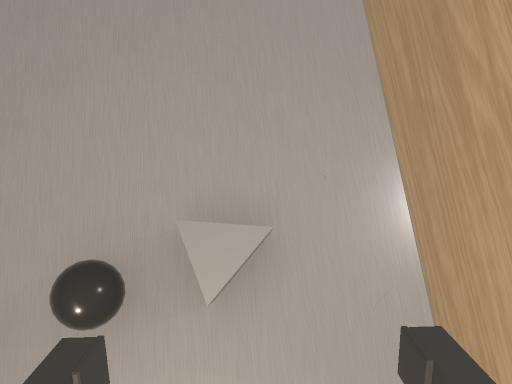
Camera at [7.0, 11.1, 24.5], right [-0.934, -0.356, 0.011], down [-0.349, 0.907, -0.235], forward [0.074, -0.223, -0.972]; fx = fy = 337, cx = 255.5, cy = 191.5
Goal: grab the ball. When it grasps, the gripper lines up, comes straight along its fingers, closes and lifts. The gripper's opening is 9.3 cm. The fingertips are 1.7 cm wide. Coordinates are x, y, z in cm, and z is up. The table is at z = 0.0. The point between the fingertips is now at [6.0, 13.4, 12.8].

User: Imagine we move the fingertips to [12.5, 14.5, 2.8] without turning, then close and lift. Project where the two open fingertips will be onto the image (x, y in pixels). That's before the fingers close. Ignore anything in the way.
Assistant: [72, 296] and [224, 292]

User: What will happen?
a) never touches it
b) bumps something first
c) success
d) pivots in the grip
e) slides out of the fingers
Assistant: b

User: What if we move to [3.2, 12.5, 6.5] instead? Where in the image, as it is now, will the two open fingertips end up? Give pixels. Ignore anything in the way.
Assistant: [219, 332] and [404, 326]
